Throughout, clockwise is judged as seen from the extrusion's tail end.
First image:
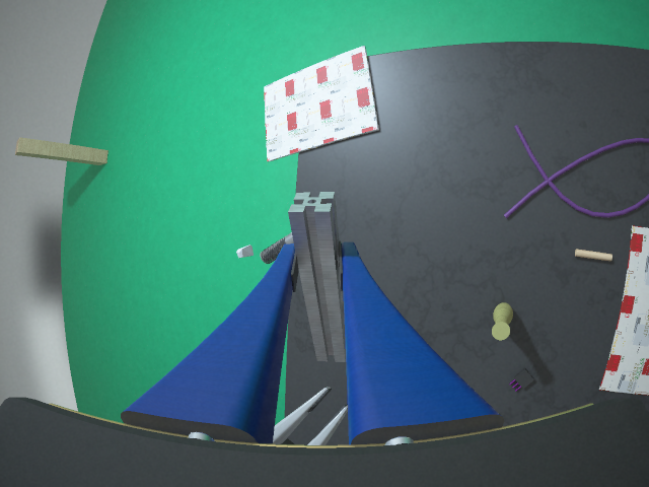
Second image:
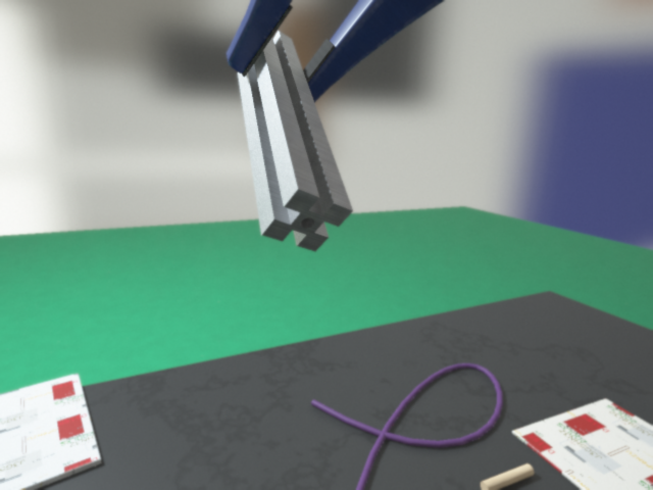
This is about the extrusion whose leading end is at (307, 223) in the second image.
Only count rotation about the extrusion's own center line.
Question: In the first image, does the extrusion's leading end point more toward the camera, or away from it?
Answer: Away
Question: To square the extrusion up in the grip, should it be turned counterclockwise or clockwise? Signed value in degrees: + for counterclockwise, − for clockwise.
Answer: 7
